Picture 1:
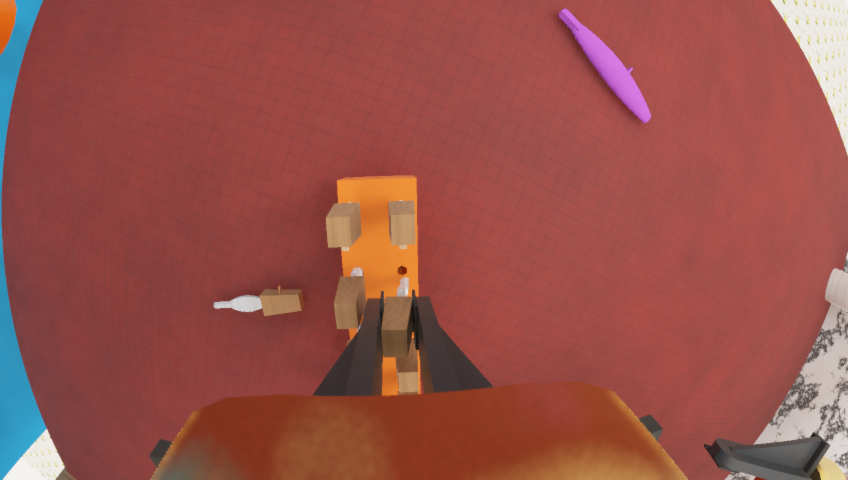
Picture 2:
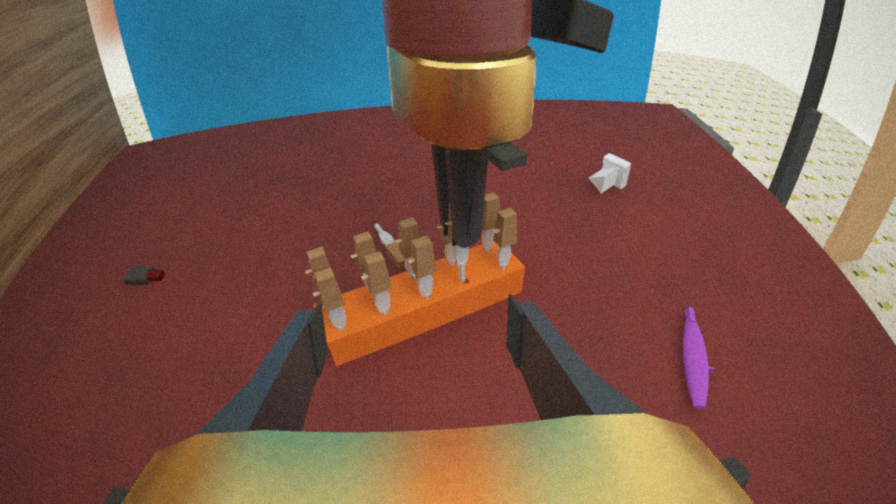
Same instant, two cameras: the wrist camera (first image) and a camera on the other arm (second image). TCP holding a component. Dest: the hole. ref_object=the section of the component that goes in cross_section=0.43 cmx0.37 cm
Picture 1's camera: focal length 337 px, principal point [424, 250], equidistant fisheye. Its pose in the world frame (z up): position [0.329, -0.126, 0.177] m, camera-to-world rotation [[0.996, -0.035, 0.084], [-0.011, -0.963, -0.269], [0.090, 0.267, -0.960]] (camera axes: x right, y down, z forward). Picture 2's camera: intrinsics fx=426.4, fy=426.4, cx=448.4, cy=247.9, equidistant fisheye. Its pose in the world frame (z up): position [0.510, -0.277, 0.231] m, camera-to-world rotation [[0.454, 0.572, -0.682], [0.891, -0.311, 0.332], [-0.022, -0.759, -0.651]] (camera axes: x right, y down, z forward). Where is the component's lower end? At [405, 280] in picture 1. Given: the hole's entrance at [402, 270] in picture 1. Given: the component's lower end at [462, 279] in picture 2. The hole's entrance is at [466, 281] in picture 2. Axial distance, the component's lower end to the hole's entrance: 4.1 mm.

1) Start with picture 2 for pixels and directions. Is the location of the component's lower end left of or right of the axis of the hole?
Left
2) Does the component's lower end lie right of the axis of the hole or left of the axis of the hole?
Left
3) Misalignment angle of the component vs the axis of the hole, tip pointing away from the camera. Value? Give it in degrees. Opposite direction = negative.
-5
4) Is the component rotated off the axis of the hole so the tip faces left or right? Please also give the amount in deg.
Right, 1°
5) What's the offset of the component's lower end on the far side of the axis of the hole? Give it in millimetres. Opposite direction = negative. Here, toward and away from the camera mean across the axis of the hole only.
-3
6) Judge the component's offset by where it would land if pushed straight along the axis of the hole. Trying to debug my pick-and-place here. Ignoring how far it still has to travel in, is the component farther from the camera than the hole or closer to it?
Closer
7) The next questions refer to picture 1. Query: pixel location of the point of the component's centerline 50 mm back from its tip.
[396, 331]
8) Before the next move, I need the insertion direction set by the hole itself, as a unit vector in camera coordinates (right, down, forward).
[-0.09, -0.27, 0.96]
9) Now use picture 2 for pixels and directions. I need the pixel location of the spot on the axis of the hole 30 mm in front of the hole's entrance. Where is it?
[466, 247]
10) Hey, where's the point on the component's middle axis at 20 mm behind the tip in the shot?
[461, 255]
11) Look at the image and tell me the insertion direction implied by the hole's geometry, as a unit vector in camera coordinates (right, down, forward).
[0.02, 0.76, 0.65]
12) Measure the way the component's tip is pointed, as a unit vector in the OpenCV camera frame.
[0.04, 0.81, 0.58]
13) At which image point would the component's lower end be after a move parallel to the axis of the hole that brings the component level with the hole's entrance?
[462, 284]
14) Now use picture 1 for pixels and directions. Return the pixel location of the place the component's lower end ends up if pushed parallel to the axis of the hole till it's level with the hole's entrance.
[404, 277]
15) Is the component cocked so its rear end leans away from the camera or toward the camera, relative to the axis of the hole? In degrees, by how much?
Toward, 2°
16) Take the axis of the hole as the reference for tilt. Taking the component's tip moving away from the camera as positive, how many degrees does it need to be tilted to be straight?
-2°
